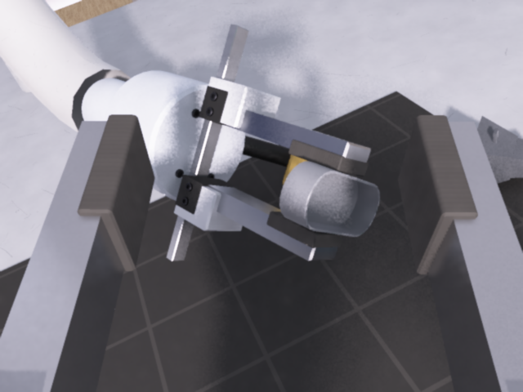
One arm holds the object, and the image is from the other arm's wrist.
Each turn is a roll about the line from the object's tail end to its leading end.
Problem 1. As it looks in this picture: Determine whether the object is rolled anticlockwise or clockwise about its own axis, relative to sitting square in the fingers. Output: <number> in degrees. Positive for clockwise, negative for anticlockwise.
5
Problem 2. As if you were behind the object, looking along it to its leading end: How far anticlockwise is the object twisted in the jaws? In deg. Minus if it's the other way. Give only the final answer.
5
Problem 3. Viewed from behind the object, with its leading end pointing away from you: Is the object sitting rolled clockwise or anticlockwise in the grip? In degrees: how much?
Anticlockwise, 5 degrees
